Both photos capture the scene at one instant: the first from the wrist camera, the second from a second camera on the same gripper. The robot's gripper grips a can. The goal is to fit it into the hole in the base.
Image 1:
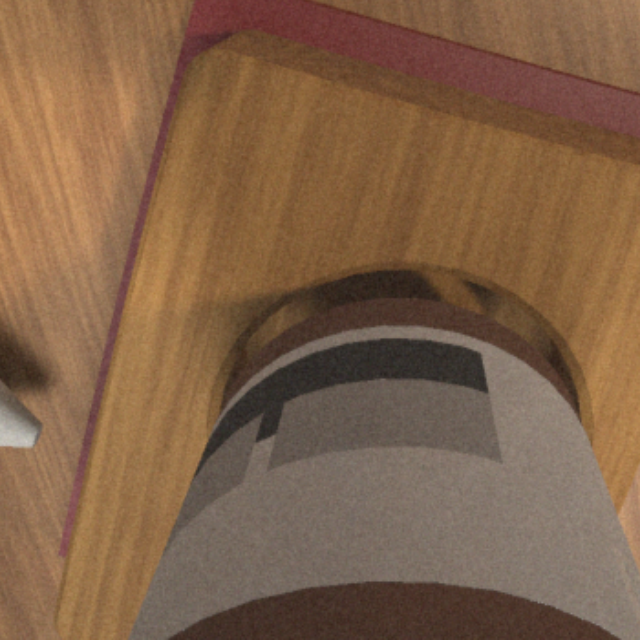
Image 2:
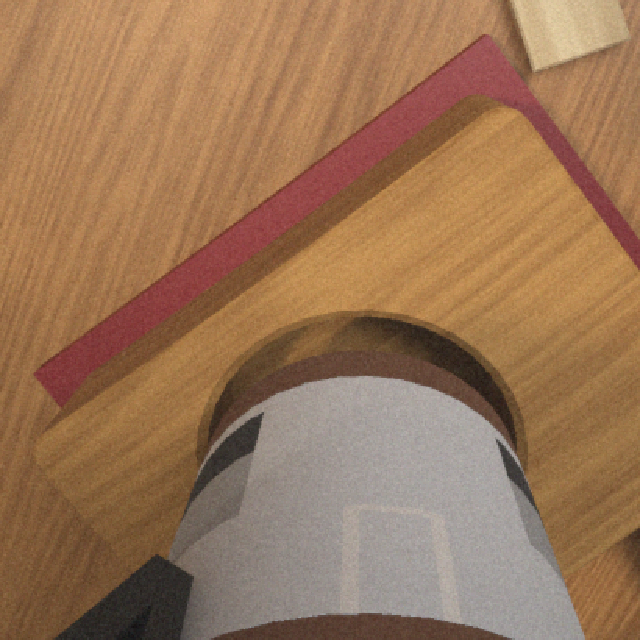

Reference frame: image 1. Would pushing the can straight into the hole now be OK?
Yes. It's lined up and straight, so push it straight in.
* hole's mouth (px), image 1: (400, 442)
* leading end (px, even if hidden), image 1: (398, 462)
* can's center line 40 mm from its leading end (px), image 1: (397, 624)
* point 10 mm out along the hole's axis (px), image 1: (400, 473)
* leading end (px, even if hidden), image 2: (361, 488)
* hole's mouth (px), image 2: (361, 464)
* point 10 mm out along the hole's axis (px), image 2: (361, 491)
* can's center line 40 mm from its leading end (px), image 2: (361, 633)
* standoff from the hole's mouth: 7.8 mm
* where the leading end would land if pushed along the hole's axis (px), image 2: (361, 468)
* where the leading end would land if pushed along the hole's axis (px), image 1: (398, 438)
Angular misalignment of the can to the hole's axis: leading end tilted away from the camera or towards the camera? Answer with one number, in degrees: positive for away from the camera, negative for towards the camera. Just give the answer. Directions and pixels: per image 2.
-1
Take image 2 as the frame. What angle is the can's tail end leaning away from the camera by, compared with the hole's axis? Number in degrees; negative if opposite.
1
